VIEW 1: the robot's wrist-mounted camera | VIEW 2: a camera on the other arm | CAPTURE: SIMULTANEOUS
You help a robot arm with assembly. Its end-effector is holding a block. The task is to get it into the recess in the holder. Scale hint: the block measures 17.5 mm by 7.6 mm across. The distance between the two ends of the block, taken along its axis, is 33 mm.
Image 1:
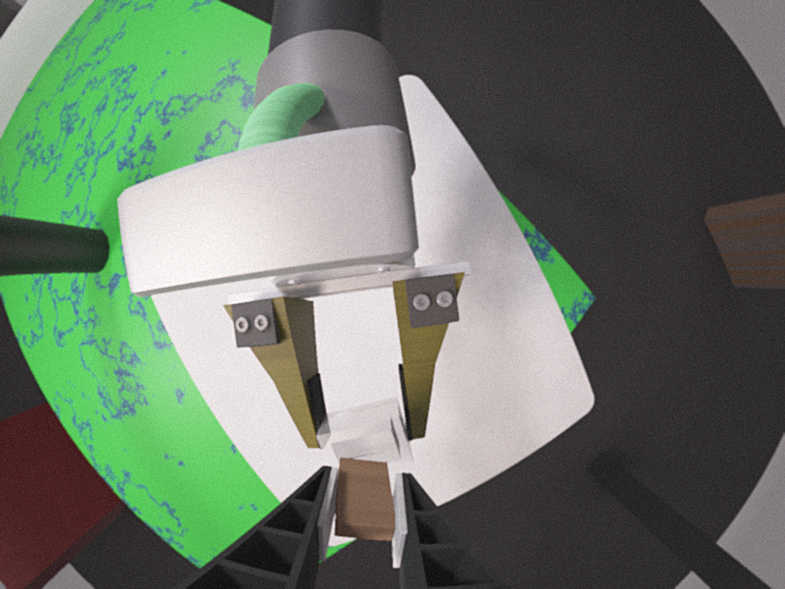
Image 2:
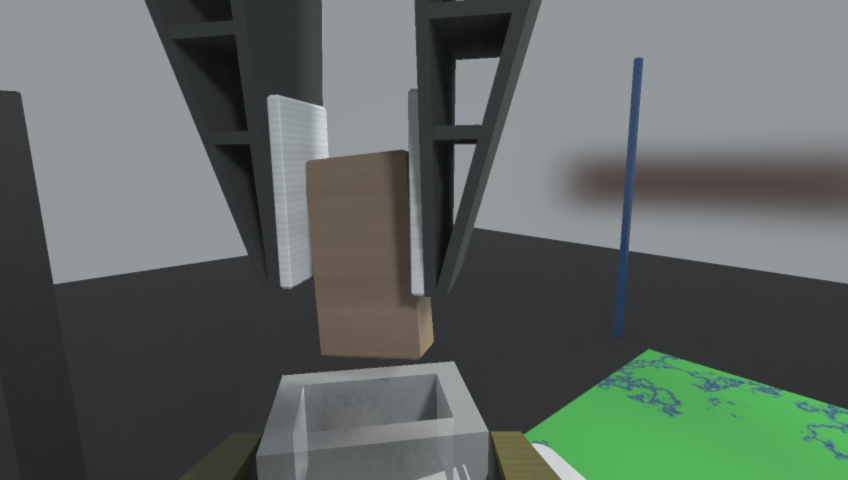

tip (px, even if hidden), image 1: [362, 466]
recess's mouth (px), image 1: [365, 452]
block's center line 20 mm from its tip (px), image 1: [363, 503]
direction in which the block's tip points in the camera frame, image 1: [-0.10, -0.14, 0.99]
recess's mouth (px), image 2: [373, 400]
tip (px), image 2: [378, 351]
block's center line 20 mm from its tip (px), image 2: [368, 234]
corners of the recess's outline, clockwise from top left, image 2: [303, 384], [436, 373], [453, 417], [292, 434]
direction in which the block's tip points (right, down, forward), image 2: [0.07, 0.99, 0.08]
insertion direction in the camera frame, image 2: [0.01, 0.98, 0.18]
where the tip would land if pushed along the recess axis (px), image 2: [380, 396]
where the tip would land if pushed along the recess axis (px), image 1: [363, 455]
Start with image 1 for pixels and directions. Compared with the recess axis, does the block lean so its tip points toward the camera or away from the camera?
toward
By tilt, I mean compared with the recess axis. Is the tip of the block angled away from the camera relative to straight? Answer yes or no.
no
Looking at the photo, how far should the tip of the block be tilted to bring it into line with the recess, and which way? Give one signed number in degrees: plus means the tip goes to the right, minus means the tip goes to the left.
4.9°
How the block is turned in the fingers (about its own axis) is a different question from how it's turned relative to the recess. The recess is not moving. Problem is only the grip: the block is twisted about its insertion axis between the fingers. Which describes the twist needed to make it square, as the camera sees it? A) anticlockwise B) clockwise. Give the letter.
A
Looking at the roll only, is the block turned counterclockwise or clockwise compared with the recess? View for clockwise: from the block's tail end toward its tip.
clockwise
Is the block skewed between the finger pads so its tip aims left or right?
left
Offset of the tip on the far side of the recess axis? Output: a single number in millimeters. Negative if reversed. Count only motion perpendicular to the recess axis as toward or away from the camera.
1.4
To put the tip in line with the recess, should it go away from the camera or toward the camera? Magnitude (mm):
1.4 mm toward
